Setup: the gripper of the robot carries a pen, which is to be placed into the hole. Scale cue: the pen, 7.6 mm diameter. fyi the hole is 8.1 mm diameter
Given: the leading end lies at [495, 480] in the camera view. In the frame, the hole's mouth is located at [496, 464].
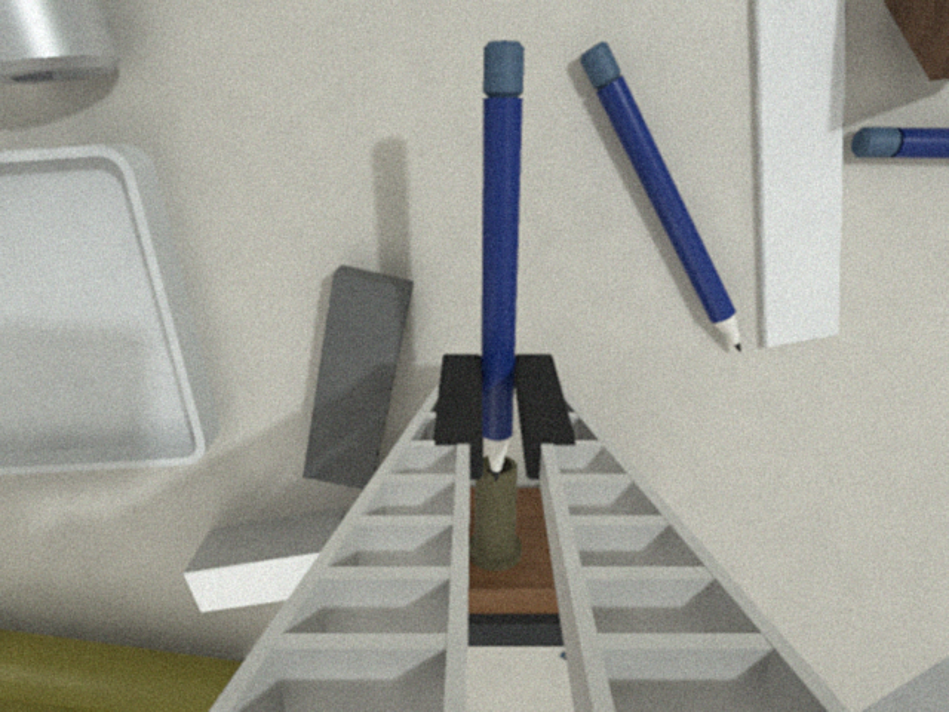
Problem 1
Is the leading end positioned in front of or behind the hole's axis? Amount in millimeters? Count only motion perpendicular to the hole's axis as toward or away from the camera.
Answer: 9 mm in front
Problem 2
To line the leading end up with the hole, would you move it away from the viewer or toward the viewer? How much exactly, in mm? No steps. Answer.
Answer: 9 mm away
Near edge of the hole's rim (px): [496, 473]
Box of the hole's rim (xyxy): [480, 456, 512, 473]
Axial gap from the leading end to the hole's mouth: 1 mm
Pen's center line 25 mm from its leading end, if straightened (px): [497, 387]
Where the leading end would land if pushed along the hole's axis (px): [495, 484]
